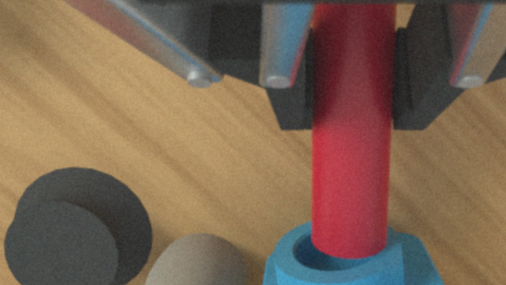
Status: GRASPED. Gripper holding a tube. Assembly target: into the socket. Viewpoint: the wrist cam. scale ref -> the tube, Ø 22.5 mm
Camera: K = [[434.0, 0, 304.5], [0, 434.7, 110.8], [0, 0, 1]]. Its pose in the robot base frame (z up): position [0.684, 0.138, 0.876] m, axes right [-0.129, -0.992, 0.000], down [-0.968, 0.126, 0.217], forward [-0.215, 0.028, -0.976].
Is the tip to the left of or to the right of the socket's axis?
right
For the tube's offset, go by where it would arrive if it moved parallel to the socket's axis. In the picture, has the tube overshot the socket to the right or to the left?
It has overshot to the right.
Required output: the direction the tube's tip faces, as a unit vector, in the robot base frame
[-0.99, 0.13, 0.01]
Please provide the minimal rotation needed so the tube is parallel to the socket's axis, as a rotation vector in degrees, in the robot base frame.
[0, 0, 7]
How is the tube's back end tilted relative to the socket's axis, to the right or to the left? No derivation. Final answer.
right
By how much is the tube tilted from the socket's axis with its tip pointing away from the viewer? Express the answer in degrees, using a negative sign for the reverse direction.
-0.5
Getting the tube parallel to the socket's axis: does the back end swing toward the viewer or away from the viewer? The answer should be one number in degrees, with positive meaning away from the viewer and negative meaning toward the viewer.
-0.5
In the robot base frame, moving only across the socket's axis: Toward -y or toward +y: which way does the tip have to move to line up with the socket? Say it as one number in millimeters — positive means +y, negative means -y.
4.0
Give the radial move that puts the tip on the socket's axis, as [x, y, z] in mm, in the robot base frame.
[0.0, 4.0, 0.1]
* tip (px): (348, 238)
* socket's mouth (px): (336, 245)
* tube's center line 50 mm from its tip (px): (352, 73)
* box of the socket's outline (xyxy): [295, 224, 378, 269]
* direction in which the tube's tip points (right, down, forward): [0.00, 0.98, 0.21]
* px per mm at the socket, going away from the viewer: 1.7
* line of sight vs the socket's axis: 60.2 degrees
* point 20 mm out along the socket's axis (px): (328, 183)
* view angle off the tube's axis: 61.7 degrees
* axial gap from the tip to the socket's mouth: 1.6 mm
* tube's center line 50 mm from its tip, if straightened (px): (329, 74)
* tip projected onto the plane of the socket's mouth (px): (349, 243)
